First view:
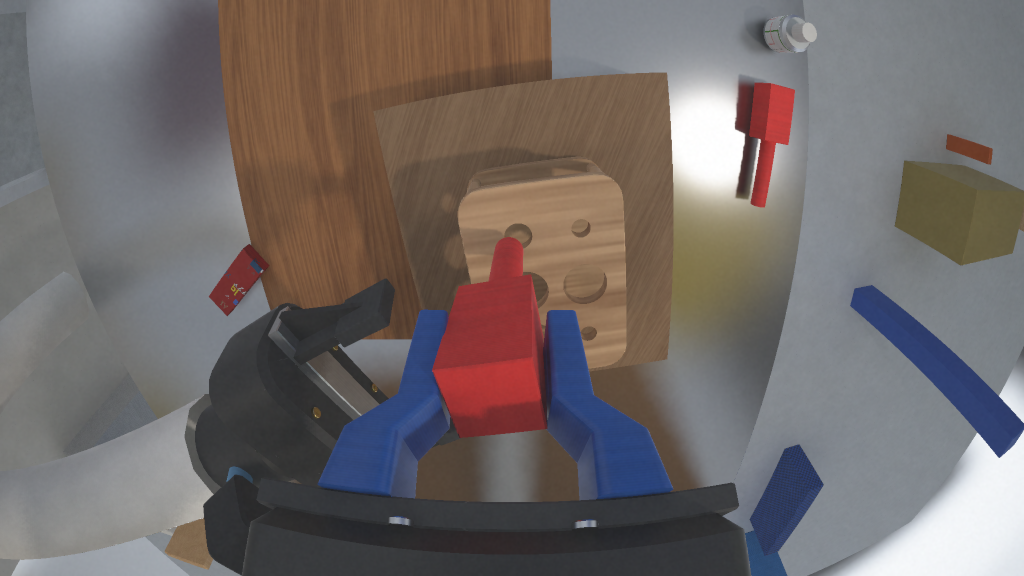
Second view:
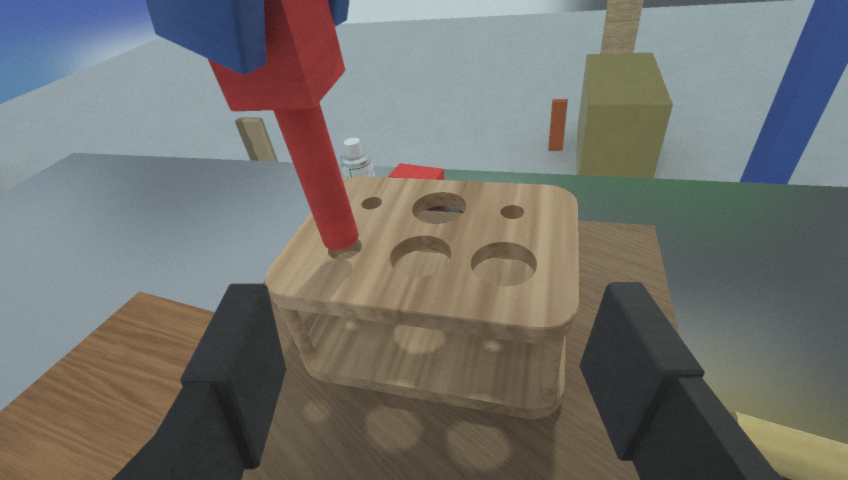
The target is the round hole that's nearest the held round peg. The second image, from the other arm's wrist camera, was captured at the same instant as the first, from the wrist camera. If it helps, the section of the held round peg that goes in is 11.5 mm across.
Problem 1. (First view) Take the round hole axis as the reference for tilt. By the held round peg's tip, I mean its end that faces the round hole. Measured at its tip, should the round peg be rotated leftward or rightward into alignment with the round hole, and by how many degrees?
Leftward, 2°
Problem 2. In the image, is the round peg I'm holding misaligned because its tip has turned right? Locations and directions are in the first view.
Yes
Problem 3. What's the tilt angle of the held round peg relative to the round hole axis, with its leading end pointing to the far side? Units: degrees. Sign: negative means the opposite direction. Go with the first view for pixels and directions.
0
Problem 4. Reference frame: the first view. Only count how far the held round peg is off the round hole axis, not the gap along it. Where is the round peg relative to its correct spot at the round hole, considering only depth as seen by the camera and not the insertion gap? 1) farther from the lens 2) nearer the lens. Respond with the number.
1
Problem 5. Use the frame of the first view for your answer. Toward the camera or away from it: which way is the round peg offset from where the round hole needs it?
Away
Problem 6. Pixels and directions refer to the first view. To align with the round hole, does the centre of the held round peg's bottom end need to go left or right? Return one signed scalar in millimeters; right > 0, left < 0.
3.9
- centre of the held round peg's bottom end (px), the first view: (509, 250)
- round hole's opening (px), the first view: (518, 236)
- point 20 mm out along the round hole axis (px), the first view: (519, 255)
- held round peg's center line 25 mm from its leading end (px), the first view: (506, 277)
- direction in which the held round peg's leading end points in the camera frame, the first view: [0.04, -0.46, 0.89]
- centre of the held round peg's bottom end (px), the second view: (340, 237)
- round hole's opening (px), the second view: (345, 248)
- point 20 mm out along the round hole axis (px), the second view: (330, 199)
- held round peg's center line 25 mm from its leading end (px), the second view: (318, 171)
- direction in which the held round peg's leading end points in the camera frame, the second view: [0.12, 0.74, 0.66]
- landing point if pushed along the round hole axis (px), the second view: (346, 257)
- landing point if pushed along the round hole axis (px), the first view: (509, 243)
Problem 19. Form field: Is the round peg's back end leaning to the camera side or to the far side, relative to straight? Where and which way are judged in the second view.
The back end leans 2° to the camera side.
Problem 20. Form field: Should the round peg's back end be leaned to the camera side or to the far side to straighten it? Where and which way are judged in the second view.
The back end should be leaned 2° to the far side.
